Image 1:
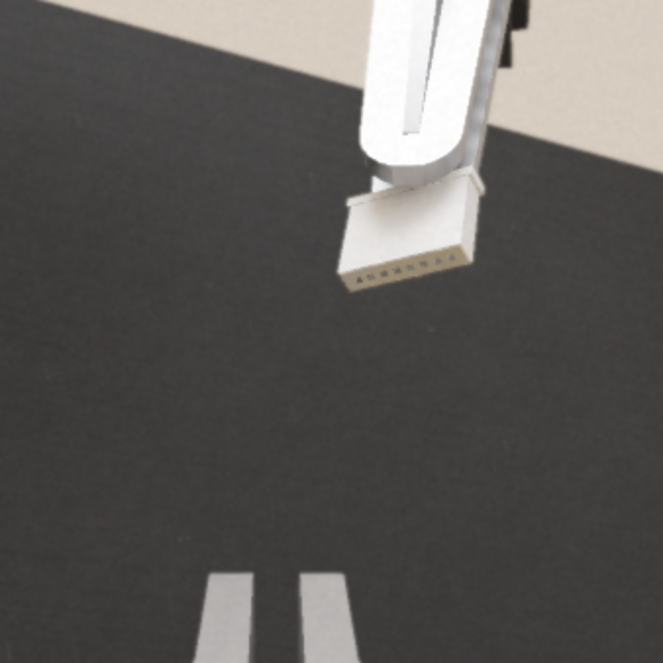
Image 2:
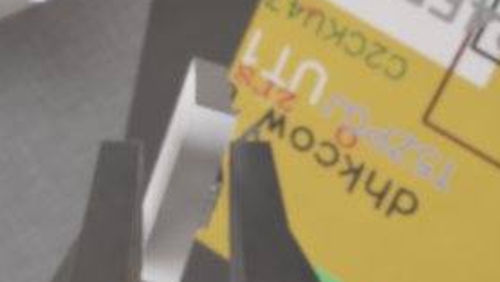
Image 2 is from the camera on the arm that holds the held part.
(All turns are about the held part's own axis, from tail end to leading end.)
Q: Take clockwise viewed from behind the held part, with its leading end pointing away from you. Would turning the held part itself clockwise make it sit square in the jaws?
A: No
